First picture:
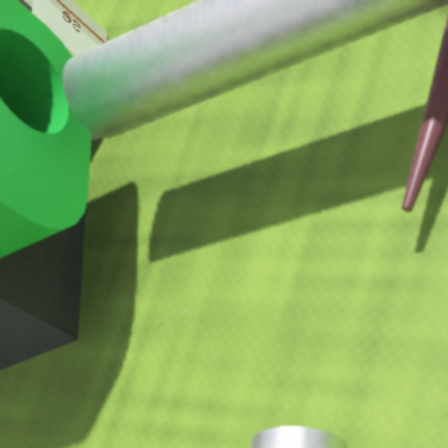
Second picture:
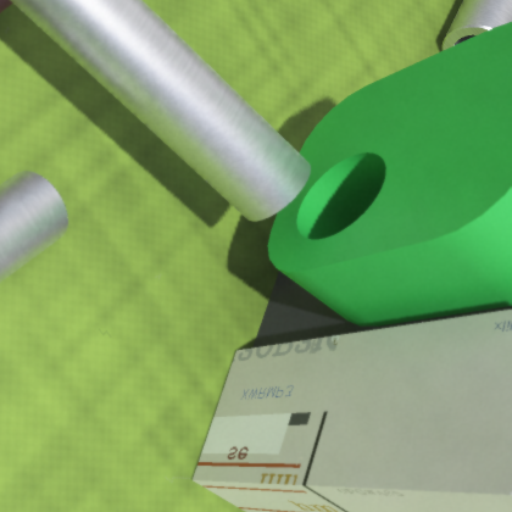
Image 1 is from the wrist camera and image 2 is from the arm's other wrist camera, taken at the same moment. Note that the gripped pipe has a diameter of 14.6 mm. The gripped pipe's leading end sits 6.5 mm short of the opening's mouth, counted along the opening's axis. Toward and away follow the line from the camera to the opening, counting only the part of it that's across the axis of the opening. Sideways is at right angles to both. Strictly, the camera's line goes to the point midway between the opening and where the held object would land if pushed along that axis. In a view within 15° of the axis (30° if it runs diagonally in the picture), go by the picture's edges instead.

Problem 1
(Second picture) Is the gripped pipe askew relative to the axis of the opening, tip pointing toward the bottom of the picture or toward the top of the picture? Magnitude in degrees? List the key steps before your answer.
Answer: Tip at (276, 190)
30 mm back along its center line: (166, 85)
If it were straight, that would be at (158, 98)
The difference has a component of 15.3 px toward the top of the picture
At about 6.0 px/mm, that's 15.3 / 6.0 = 2.6 mm
Its back end leans asin(2.6 / 30) = 5° that way, so its tip points toward the bottom of the picture
=> down, 5 degrees
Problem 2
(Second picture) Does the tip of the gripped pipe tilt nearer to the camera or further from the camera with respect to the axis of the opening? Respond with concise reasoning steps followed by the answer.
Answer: If it were straight, the gripped pipe would be seen about 61° from end-on
It's seen about 64° from end-on
Its back end leans 64 - 61 = 3° further from the camera, so its tip points nearer to the camera
=> nearer
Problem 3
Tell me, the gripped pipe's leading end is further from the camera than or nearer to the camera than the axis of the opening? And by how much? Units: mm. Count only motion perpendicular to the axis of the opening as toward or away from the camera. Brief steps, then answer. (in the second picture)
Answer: The second picture: tip at (276, 190), opening at (339, 196)
The first picture: tip at (94, 97), opening at (28, 81)
Let g be the gap along the axis, d the offset away from the second picture's camera, and s the offset downward in the second picture
s ≈ 5.9 mm
In the second picture it looks 9.0 mm out along the axis: 0.84 g + 0.54 d - 0.01 s = 9.0
In the first picture it looks 7.2 mm across the axis (down is positive): 0.99 d + 0.11 s = 7.2
Solving: g = 6.5 mm, d = 6.6 mm
=> further, 6.6 mm
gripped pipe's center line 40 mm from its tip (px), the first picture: (280, 18)
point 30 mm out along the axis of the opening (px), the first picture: (165, 8)
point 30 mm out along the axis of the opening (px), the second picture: (219, 101)
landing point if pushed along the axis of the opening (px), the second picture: (300, 209)
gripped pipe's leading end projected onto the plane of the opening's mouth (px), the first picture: (66, 111)
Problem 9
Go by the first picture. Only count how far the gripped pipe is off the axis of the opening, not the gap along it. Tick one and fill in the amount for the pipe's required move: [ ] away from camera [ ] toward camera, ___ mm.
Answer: Toward camera, 5.2 mm
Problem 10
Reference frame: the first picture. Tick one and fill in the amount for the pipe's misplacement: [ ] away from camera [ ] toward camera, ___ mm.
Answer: Away from camera, 5.2 mm
